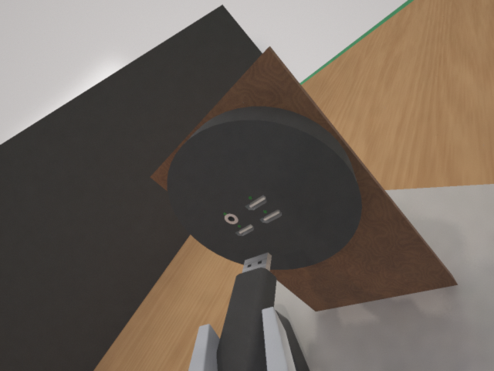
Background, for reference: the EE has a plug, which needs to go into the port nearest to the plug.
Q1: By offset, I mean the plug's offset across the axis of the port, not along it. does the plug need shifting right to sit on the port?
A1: yes

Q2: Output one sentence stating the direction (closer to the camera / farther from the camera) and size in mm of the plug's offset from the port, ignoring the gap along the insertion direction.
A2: The plug is 2.0 mm closer to the camera.

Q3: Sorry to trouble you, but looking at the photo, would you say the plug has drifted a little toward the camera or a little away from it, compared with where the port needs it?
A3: toward

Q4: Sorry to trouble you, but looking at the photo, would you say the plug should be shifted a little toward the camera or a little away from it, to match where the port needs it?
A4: away
